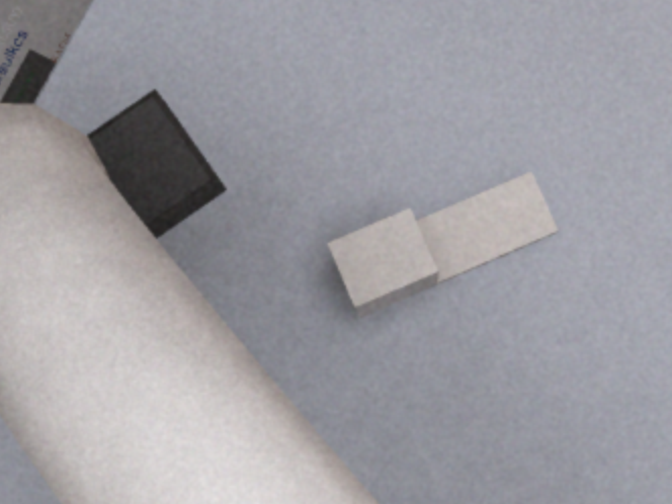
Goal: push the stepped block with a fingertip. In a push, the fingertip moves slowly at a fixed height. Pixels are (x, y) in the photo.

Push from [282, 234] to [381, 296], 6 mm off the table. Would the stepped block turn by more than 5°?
Yes.
